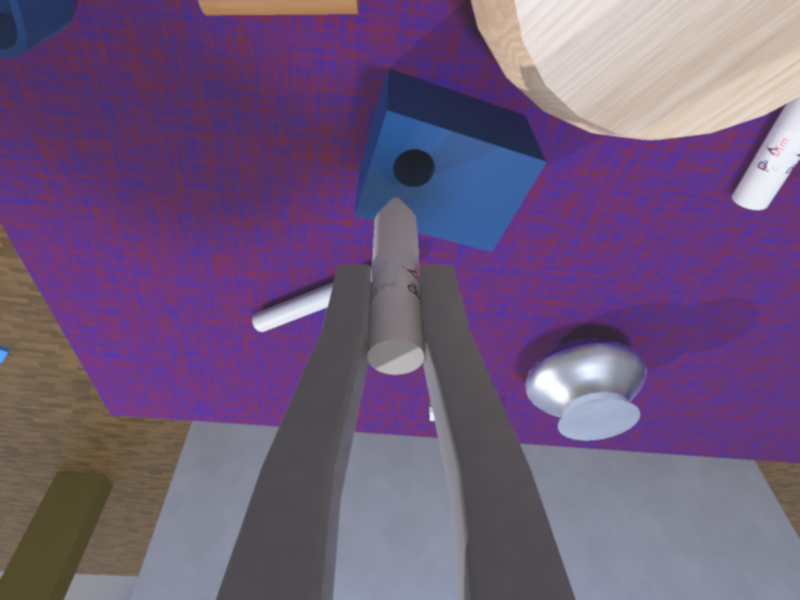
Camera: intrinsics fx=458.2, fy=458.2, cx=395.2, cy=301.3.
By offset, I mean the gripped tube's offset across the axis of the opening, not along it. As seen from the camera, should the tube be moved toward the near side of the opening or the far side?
near
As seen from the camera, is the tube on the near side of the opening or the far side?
far
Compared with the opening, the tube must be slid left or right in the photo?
Right
